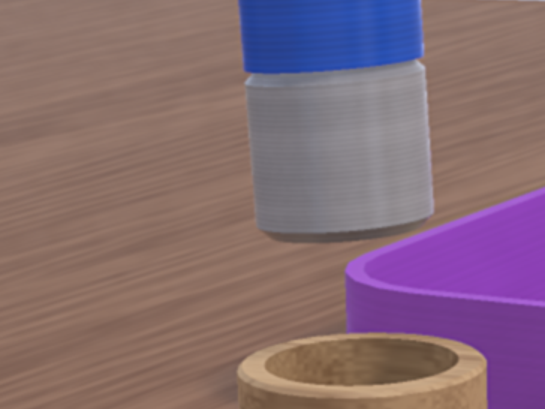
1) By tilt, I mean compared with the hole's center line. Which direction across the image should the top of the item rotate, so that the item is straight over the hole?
Right
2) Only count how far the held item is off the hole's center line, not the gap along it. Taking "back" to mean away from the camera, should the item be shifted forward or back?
forward
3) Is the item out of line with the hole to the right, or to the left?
left
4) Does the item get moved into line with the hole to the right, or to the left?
right
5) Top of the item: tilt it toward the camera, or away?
Toward
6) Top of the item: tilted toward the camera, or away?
Away
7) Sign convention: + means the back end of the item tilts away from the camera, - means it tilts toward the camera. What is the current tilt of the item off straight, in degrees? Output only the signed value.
+3
